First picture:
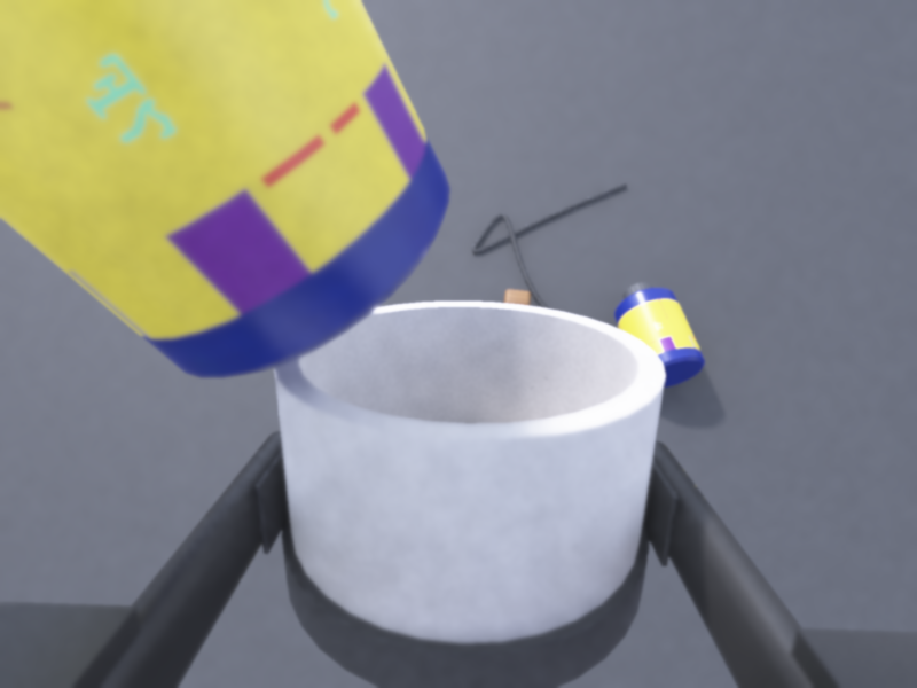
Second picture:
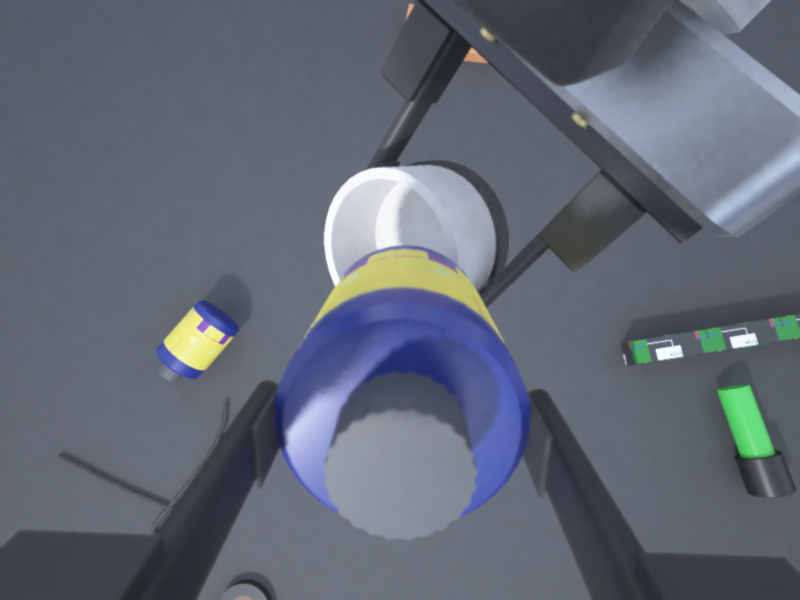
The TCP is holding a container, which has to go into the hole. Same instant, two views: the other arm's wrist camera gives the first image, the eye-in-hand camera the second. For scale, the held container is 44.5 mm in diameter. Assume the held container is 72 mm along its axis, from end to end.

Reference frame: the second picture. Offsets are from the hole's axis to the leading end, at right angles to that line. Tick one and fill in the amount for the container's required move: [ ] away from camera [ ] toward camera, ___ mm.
Away from camera, 7.9 mm
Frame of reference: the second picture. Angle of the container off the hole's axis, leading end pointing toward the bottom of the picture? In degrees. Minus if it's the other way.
-12.8
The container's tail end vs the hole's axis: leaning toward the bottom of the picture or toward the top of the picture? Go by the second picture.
Down
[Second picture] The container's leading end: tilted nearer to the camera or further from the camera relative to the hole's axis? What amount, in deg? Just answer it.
Further, 32.5 degrees
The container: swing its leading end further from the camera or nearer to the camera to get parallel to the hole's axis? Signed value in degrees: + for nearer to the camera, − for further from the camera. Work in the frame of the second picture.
32.5
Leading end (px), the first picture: x=314, y=264
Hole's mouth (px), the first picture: x=468, y=347
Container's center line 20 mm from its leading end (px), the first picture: x=215, y=136
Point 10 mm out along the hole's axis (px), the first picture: x=470, y=280
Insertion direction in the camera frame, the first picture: [-0.02, 0.95, 0.32]
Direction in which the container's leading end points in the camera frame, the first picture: [0.41, 0.66, 0.63]
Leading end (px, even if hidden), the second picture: x=404, y=318
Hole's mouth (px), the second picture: x=384, y=254
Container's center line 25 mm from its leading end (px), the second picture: x=403, y=351
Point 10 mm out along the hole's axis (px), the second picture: x=364, y=260
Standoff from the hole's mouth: 11.6 mm
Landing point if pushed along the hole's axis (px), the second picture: x=426, y=307
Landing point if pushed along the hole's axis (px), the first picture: x=320, y=341
